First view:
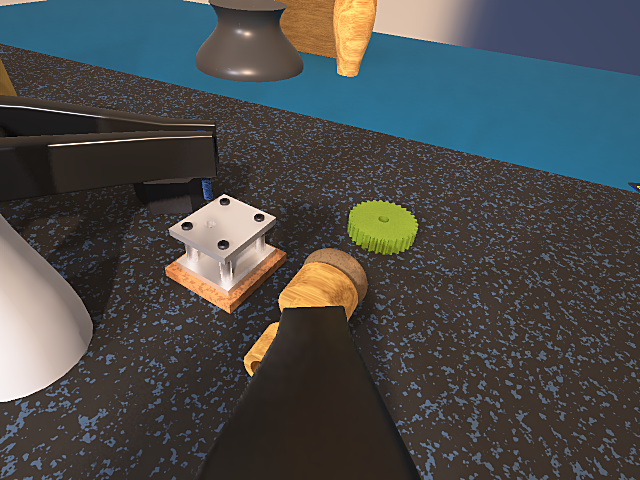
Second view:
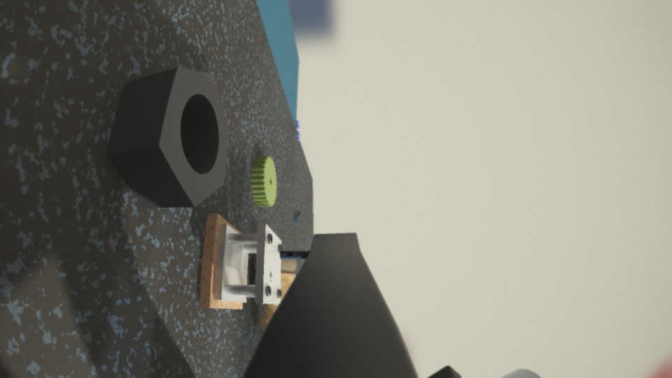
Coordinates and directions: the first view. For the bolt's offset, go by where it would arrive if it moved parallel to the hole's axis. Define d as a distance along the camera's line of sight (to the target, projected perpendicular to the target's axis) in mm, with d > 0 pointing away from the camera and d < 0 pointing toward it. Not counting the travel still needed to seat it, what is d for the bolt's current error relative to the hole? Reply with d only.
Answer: 12

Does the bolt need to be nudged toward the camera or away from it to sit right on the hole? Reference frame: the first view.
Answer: Toward it

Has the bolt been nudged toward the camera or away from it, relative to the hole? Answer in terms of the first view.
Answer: Away from it

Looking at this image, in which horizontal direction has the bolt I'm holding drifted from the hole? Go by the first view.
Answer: To the right.

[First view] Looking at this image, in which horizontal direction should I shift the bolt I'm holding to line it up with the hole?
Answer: To the left.
